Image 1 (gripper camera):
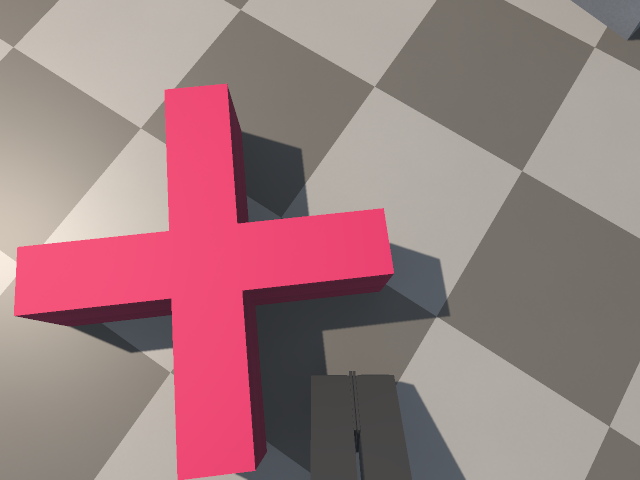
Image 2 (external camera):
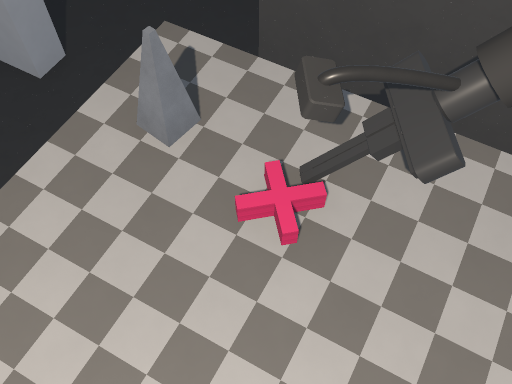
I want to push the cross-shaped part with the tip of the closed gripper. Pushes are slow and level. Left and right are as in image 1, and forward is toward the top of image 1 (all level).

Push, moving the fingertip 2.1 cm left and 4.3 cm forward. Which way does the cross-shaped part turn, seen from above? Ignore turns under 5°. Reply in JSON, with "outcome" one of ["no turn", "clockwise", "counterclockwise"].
{"outcome": "counterclockwise"}

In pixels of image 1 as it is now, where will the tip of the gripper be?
(279, 231)

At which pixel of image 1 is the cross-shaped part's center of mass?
(215, 271)
